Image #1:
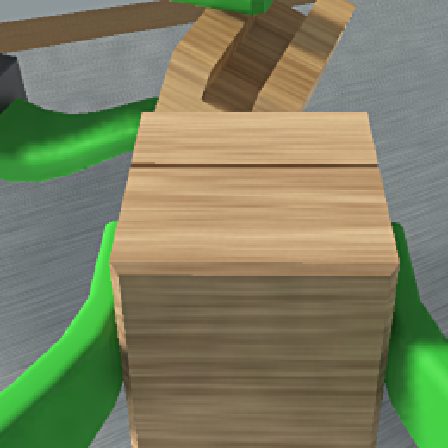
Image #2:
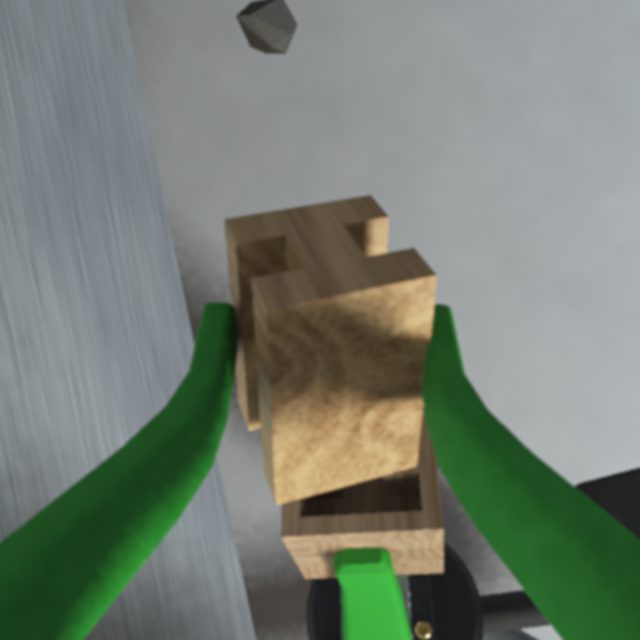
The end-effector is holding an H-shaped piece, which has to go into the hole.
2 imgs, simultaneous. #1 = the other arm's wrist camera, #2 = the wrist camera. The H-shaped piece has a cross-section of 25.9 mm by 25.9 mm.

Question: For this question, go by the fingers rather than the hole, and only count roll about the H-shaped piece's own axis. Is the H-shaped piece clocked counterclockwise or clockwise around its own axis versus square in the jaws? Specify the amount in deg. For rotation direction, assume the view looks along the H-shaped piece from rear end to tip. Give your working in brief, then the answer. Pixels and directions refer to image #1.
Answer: Across its tip, its midline runs from [158, 99] to [275, 159]
Square in the fingers, that would run from [156, 116] to [279, 142]
So it's rolled about 20° counterclockwise
Final answer: 20° counterclockwise
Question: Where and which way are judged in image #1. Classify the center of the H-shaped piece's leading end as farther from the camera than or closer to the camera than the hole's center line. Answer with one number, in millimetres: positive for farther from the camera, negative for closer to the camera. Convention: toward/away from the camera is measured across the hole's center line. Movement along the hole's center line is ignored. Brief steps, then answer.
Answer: Image #1: tip at [216, 129], hole at [254, 203]
Image #2: tip at [323, 432], hole at [358, 455]
Let g be the gap along the axis, d the offset away from image #1's camera, and s the offset to the right in image #1
s ≈ -7.3 mm
In image #1 it looks 14.6 mm out along the axis: 0.58 g - 0.81 d - 0.04 s = 14.6
In image #2 it looks -5.3 mm across the axis (right is positive): -0.99 d + 0.14 s = -5.3
Solving: g = 30.7 mm, d = 4.3 mm
Final answer: 4.3
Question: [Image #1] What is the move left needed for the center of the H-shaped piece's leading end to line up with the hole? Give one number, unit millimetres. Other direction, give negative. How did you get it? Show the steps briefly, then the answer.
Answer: Tip at [216, 129], hole at [254, 203]
Gap along the axis ≈ 30.7 mm
Pushed straight in, it lands at [209, 223]
Its miss has a component of 43.8 px left
Scale that way ≈ 6.05 px/mm
Offset = 43.8 / 6.05 = 7.2 mm
Final answer: -7.2
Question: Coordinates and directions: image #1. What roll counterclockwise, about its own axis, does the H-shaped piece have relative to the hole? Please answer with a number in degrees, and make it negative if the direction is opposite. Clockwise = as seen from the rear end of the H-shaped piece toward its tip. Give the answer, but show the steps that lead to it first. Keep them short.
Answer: Across its tip, its midline runs from [158, 99] to [275, 159]
Matched to the hole, that would run from [156, 116] to [279, 142]
So it's rolled about 20° counterclockwise
Final answer: 20
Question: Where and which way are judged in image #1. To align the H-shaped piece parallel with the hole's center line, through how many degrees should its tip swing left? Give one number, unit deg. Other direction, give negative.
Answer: -20
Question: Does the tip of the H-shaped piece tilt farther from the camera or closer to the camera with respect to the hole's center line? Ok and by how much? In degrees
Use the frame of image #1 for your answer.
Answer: 9° farther
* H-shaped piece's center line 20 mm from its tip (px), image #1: [252, 74]
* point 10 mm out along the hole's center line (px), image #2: [354, 437]
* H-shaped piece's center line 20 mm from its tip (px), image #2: [324, 350]
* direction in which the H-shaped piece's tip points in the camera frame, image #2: [-0.01, 0.82, 0.57]
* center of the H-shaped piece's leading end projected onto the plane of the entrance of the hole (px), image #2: [341, 489]
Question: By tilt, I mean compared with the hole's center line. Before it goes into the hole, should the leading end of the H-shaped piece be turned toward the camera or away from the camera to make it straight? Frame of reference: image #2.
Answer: away
